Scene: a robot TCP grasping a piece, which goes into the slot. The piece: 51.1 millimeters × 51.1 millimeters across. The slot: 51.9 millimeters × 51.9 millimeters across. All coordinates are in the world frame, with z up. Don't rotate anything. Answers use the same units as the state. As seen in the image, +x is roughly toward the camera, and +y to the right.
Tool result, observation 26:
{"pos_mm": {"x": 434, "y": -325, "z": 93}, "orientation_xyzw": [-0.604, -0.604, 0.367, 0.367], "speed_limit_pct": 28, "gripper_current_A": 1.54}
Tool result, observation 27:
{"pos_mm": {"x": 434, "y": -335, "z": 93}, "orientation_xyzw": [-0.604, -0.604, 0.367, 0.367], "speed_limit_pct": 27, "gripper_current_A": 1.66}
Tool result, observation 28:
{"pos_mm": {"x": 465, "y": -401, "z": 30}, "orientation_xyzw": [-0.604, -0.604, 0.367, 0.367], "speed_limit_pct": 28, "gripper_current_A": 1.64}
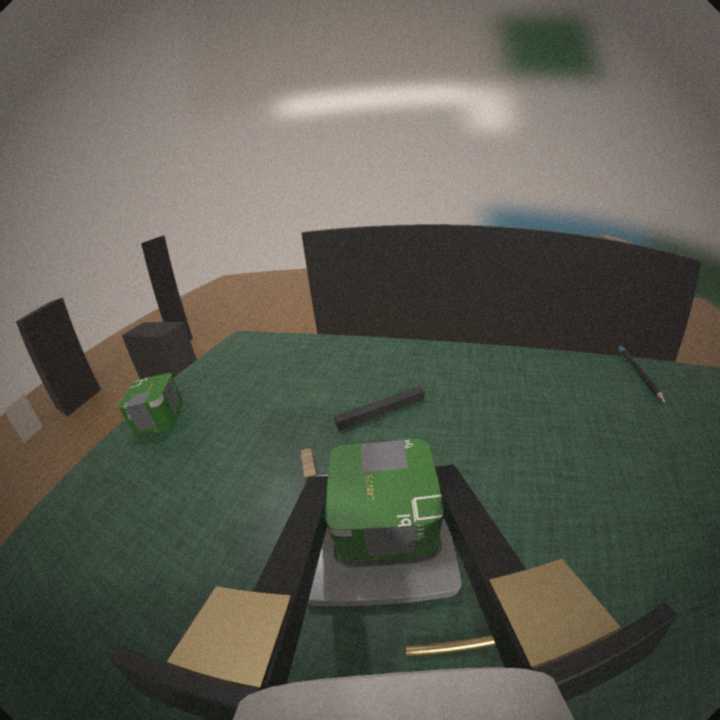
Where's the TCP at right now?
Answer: {"x": 465, "y": -401, "z": 30}

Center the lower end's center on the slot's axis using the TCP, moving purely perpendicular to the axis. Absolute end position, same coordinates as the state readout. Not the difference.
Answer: {"x": 465, "y": -401, "z": 30}

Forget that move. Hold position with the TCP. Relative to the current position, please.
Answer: {"x": 0, "y": 0, "z": 0}
